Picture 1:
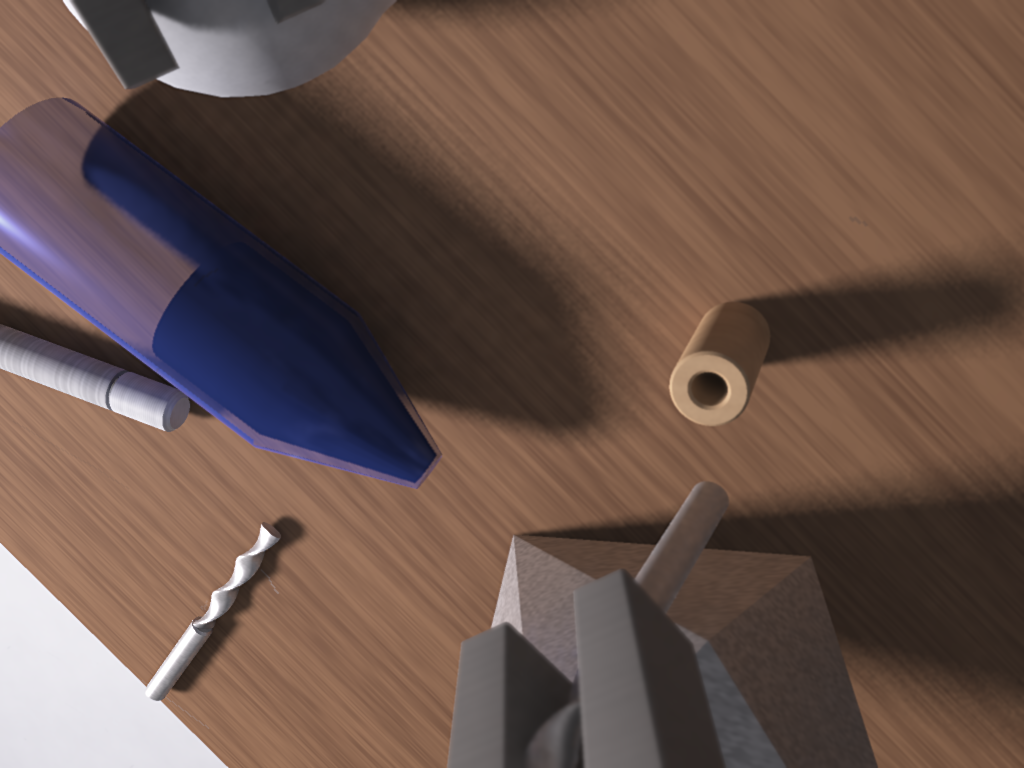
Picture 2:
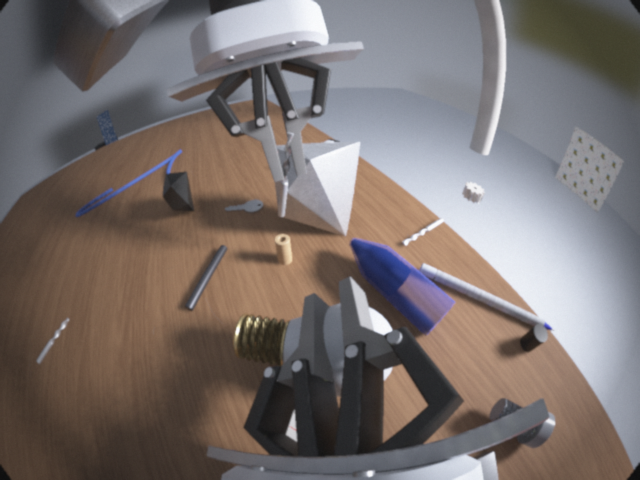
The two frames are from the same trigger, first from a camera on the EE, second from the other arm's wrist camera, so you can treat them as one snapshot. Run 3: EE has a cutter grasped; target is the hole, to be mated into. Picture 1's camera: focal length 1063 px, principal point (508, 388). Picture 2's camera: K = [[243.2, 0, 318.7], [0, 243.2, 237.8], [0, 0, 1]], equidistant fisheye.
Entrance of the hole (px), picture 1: (708, 390)
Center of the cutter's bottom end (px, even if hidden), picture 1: (711, 495)
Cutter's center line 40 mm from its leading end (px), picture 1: (583, 705)
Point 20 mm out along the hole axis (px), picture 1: (680, 451)
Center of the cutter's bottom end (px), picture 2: (281, 215)
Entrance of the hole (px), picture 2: (282, 239)
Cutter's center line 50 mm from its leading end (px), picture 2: (288, 149)
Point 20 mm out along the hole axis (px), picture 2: (278, 217)
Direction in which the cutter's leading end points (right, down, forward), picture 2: [-0.17, 0.74, 0.66]
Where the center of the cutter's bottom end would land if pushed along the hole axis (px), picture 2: (283, 230)
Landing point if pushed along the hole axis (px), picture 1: (729, 447)

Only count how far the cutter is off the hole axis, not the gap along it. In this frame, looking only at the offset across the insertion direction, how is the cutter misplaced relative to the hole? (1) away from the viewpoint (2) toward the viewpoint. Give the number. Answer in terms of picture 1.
1

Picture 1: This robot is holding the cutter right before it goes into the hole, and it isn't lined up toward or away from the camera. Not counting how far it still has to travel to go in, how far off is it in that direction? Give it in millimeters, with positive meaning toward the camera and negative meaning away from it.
-7.0 mm

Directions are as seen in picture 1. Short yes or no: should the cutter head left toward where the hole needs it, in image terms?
Yes

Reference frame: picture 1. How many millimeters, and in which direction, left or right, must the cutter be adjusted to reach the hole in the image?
5.5 mm, left

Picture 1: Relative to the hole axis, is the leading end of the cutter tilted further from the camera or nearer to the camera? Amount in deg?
Nearer, 8 degrees

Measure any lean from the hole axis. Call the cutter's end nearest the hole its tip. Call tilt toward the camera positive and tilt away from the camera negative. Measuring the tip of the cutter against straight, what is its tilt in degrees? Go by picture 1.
+8°

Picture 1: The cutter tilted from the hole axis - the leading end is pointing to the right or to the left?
Right

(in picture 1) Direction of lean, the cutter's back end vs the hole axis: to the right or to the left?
Left

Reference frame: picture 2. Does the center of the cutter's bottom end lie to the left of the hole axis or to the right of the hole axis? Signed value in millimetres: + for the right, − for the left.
+1.7
